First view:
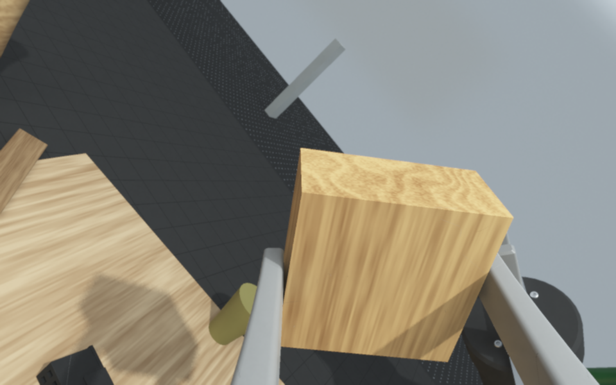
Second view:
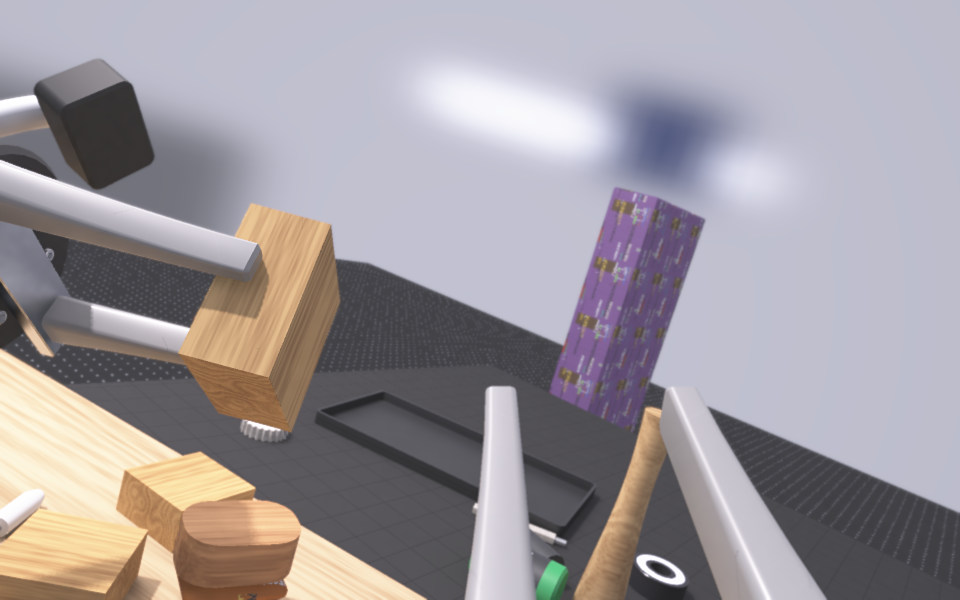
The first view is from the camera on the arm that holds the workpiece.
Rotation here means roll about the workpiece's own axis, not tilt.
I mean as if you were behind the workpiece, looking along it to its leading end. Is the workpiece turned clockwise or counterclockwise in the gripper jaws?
clockwise
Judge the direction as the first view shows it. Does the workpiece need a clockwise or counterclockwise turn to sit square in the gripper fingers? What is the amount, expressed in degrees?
counterclockwise, 8°
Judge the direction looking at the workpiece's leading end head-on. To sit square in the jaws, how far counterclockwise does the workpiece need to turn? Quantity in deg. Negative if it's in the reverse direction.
-8
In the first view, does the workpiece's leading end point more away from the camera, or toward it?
away
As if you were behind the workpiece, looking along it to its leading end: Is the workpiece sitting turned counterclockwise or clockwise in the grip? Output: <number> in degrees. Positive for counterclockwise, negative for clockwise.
-8
